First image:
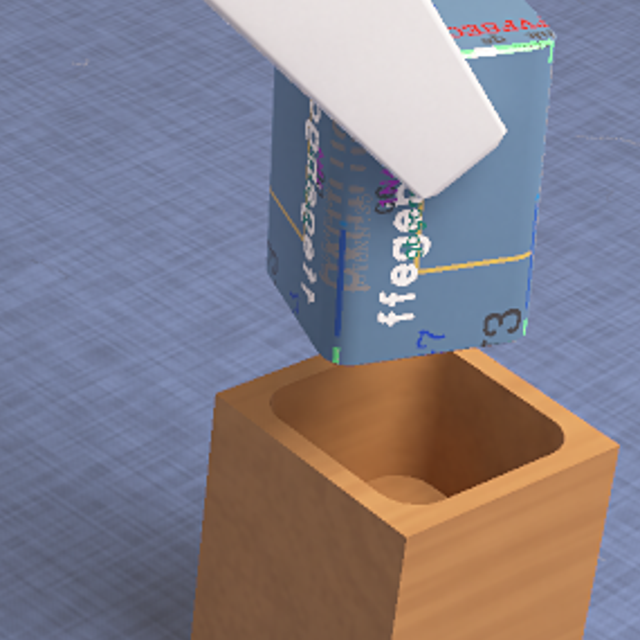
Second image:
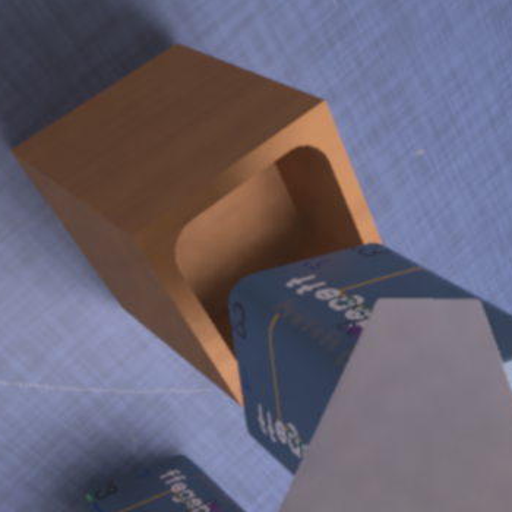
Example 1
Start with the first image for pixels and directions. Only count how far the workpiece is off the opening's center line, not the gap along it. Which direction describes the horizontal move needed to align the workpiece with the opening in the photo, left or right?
Right
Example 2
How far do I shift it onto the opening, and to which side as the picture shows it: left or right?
6.2 mm to the right
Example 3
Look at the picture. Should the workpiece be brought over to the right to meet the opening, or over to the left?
right
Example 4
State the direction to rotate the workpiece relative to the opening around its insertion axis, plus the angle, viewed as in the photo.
counterclockwise, 22°
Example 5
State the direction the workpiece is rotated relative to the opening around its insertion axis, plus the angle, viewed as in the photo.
clockwise, 22°
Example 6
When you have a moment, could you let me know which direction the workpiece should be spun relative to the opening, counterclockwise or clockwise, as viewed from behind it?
Counterclockwise
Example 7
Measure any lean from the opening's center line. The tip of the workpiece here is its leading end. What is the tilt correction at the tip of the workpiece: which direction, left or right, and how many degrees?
Left, 3°
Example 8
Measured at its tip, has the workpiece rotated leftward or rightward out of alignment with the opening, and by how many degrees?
Rightward, 3°
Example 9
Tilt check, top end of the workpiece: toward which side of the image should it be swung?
Right
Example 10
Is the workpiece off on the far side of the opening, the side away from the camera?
No
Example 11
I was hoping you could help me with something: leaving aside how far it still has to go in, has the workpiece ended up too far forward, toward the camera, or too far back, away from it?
forward
